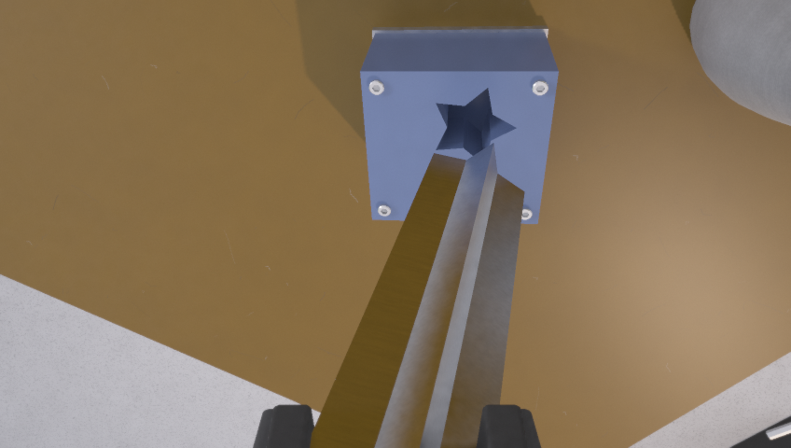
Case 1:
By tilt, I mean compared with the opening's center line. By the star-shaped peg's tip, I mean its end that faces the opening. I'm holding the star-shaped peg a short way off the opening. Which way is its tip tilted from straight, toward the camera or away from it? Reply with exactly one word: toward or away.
away
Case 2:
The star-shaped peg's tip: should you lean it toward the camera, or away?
toward
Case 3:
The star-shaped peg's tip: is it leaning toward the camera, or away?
away
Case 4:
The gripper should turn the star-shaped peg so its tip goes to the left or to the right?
So the tip goes to the left.
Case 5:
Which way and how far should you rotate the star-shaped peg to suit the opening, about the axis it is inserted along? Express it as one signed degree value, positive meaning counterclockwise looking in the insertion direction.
+2°
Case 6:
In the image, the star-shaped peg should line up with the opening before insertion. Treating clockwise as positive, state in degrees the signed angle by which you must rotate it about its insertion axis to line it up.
-2°
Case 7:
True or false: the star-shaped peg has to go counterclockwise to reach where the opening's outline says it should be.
True.
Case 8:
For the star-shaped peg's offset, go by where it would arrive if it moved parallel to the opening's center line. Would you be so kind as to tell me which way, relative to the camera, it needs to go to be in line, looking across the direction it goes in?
Toward the camera
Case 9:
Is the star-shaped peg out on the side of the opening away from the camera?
Yes
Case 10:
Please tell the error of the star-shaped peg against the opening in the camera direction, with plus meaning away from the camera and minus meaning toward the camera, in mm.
+1.1 mm
